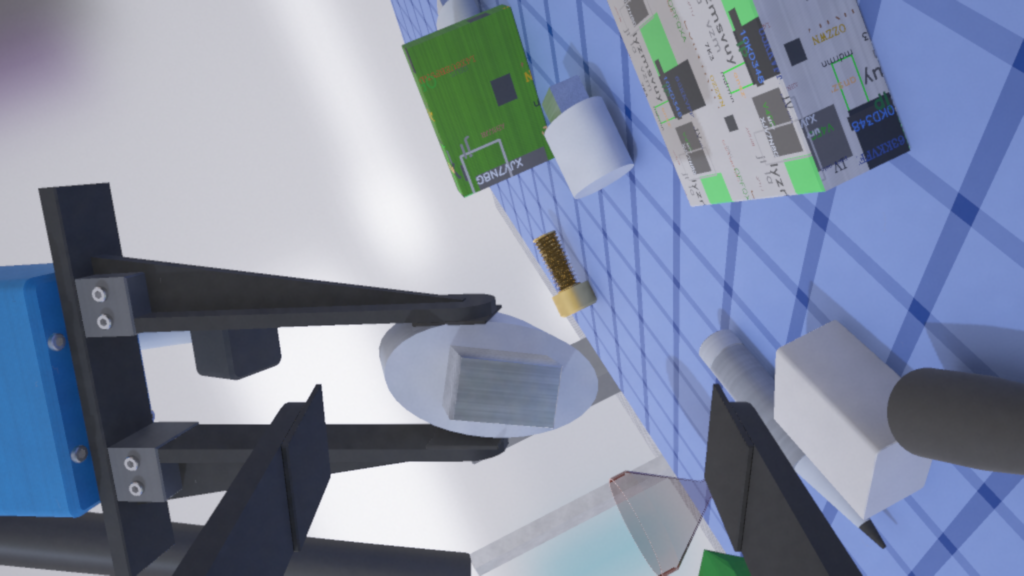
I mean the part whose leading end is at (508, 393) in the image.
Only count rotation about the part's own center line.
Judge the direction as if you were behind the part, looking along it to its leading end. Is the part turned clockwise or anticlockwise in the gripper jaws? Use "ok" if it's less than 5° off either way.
Anticlockwise

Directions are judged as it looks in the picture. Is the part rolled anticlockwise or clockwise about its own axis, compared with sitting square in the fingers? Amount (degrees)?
14° clockwise

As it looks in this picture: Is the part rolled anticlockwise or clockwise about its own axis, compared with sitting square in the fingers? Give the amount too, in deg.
14° clockwise
